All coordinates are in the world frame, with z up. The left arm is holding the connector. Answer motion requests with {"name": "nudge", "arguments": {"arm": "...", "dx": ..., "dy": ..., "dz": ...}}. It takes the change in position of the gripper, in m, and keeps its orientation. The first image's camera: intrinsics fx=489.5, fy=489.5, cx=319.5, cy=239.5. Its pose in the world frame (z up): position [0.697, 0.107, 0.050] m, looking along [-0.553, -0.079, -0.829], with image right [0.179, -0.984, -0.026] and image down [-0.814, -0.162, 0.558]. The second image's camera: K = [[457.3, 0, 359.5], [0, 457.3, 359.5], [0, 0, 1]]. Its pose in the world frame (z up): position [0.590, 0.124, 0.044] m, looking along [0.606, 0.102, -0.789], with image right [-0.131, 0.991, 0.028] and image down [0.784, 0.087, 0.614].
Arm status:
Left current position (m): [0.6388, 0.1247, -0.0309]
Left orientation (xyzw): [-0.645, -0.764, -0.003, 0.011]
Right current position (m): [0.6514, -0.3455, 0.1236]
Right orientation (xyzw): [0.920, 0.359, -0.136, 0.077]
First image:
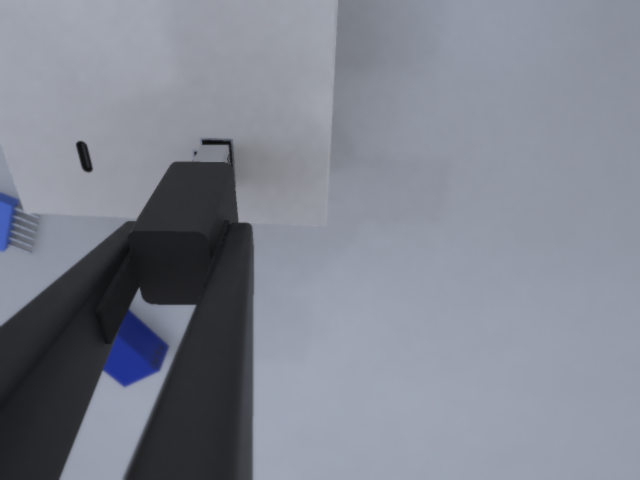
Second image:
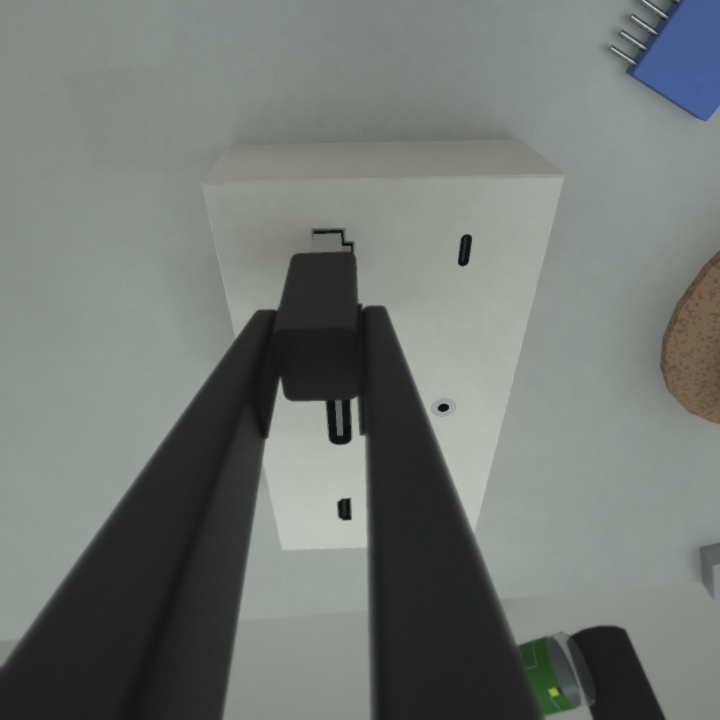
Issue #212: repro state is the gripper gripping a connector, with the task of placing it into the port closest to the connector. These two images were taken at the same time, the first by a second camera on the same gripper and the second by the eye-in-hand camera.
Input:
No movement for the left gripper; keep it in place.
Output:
{"name": "nudge", "arguments": {"arm": "left", "dx": 0.0000, "dy": 0.0000, "dz": 0.0000}}
